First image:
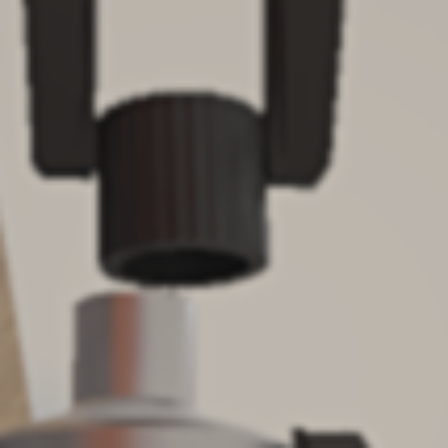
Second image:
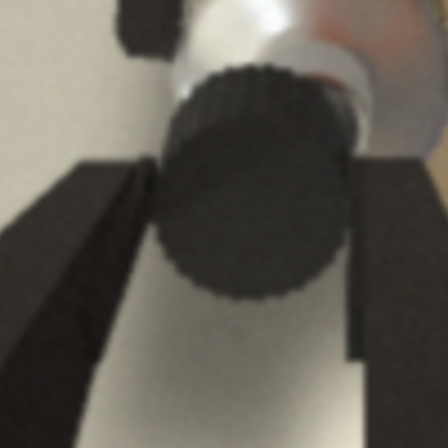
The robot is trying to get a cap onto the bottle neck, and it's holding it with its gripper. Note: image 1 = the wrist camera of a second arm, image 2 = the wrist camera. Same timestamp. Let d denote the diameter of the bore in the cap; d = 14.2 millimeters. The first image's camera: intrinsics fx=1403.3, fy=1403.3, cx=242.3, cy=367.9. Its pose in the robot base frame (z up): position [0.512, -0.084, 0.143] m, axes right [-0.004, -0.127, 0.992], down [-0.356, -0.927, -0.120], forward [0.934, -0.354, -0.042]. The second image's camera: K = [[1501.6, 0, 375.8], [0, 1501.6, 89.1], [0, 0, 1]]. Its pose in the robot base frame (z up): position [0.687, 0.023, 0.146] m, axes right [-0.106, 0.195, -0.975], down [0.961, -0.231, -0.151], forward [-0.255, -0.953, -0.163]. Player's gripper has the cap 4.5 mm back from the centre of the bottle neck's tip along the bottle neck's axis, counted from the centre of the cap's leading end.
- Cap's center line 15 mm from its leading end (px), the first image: (179, 134)
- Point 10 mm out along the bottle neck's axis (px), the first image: (136, 215)
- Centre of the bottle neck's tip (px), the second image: (308, 131)
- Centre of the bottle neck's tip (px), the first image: (135, 306)
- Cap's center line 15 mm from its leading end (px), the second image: (251, 206)
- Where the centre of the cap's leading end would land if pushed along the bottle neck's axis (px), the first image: (184, 308)
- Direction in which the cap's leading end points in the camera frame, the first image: [0.04, 0.98, -0.21]
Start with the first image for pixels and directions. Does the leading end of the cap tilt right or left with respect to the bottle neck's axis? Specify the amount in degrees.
Right, 2°
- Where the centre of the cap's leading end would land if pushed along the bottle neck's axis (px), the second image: (259, 132)
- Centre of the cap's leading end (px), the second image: (256, 148)
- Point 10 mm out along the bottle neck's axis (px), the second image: (304, 166)
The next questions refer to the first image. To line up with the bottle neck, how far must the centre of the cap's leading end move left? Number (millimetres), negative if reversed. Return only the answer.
5.1
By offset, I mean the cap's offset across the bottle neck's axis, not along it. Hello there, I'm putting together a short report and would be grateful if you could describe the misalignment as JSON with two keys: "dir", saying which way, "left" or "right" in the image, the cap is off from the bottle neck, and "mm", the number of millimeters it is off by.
{"dir": "right", "mm": 5.1}
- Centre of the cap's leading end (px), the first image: (184, 267)
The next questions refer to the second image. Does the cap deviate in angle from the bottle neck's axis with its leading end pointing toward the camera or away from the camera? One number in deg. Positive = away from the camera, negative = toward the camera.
1
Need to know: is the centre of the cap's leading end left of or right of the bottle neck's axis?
Left
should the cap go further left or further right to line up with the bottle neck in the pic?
further right
